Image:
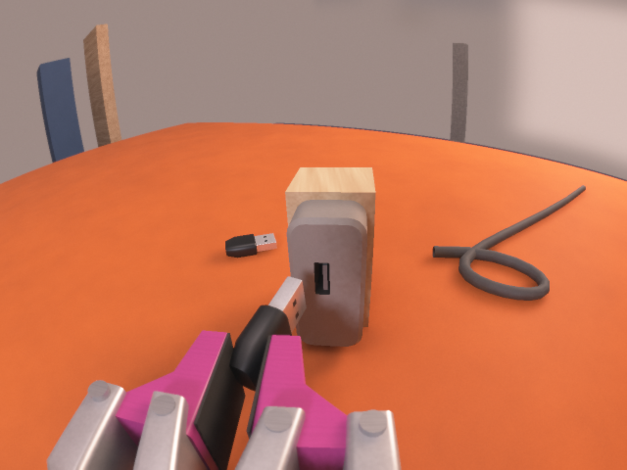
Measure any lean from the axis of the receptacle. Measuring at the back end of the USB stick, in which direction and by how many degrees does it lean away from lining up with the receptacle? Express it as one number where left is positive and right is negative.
+14°
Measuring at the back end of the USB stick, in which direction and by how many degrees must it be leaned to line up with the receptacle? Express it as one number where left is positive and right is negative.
-14°
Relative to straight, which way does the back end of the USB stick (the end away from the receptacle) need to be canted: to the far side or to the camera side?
Camera side
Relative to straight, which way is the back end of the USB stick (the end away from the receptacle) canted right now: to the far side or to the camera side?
Far side
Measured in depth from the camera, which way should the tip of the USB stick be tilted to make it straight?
Away from the camera
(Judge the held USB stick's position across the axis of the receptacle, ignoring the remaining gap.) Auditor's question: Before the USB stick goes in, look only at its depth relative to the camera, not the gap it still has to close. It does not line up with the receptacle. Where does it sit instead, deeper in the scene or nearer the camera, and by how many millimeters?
Nearer the camera, 2.5 mm
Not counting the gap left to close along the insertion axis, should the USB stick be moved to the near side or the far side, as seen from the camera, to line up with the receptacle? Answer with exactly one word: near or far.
far
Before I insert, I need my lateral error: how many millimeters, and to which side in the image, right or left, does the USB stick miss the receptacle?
6.2 mm, left
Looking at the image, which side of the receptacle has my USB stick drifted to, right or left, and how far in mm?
Left, 6.2 mm
